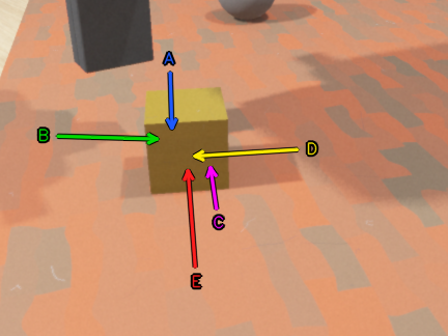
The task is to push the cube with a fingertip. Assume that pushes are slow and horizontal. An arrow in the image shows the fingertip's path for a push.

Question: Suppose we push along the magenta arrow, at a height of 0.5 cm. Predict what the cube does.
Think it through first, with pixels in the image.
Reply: The push goes from (216, 208) to (210, 167).
In the image, it goes mostly up.
The center of mass is at (186, 139). Projected to the push's height, it's at (188, 158).
The push's line passes right of the center of mass.
Pushing up, right of the center of mass, turns it counterclockwise.
Answer: It slides, and turns counterclockwise by about 25° (seen from above).
